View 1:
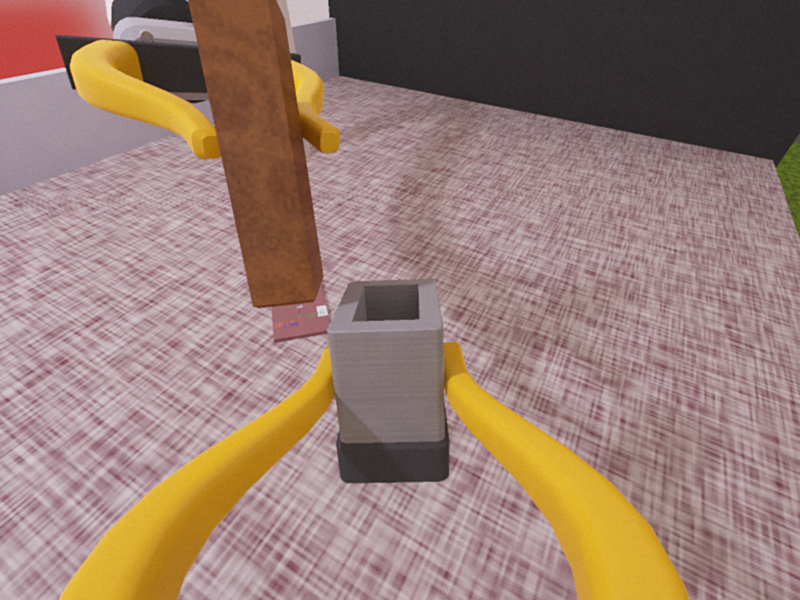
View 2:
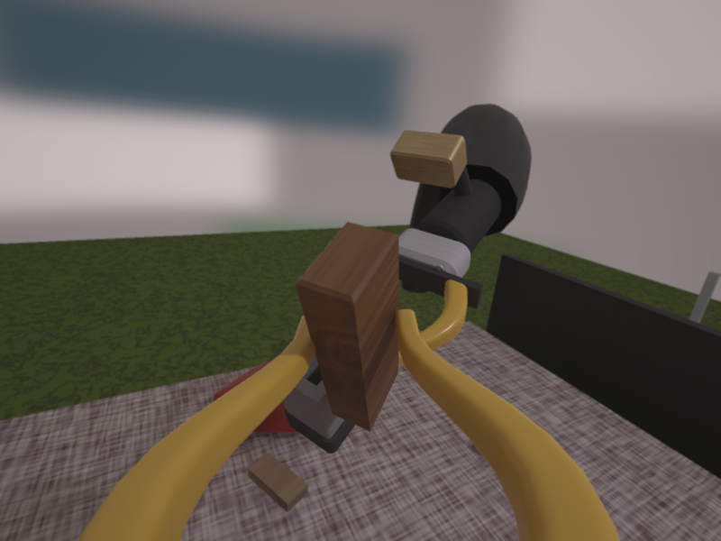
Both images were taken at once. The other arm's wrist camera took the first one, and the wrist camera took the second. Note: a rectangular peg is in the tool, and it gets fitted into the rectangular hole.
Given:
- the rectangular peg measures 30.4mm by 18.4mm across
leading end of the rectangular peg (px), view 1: [292, 292]
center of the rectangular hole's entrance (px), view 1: [388, 300]
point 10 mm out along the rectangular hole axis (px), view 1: [386, 270]
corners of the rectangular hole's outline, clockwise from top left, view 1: [363, 286], [418, 284], [420, 319], [351, 321]
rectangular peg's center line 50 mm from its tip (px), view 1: [264, 130]
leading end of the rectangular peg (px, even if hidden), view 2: [366, 393]
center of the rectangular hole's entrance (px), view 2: [322, 354]
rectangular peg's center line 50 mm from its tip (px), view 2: [358, 326]
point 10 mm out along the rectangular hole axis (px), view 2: [319, 341]
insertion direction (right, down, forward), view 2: [0.07, 0.76, 0.64]
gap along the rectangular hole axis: 1.4 mm
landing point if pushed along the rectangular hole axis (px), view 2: [366, 395]
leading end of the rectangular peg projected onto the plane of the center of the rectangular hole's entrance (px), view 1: [293, 296]
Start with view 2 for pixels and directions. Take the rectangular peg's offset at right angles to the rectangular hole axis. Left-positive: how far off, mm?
-17.6 mm
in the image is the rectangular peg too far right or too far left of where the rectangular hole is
too far right
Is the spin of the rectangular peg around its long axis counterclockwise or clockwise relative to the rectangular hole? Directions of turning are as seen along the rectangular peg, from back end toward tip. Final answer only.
counterclockwise
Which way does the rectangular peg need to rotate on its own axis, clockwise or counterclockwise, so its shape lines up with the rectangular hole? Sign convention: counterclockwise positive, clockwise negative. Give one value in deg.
-8
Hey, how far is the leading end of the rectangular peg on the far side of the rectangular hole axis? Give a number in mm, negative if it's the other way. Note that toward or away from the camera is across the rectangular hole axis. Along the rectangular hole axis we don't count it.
-27.9
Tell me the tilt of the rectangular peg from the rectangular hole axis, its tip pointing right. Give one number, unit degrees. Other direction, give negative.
1
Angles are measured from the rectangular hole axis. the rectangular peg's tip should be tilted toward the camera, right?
yes
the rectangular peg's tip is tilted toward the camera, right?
no
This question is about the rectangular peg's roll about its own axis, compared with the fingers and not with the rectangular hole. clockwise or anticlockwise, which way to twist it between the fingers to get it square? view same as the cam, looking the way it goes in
anticlockwise
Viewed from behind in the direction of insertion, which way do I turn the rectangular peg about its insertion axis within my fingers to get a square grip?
Anticlockwise
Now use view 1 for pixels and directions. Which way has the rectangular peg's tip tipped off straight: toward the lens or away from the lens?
Toward the lens, by 4°.
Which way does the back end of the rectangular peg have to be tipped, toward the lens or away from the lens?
Toward the lens
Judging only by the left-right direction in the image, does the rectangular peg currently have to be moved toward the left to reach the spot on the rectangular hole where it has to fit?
No
